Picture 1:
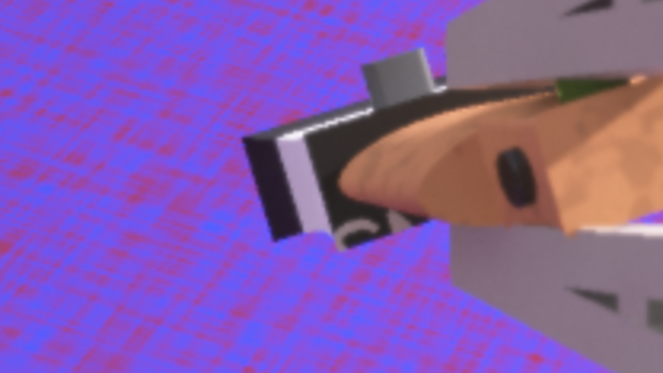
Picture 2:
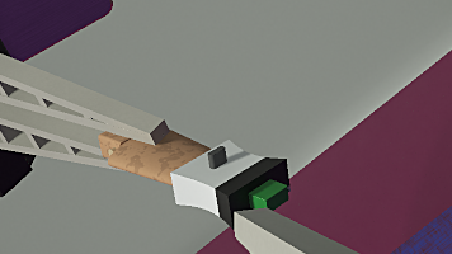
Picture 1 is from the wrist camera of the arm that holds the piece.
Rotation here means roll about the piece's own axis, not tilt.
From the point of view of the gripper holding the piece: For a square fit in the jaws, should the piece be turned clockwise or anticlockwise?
clockwise

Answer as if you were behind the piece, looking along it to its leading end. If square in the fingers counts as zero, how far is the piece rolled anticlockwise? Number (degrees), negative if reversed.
+16

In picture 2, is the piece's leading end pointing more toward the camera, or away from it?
toward

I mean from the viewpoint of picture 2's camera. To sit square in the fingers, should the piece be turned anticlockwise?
yes
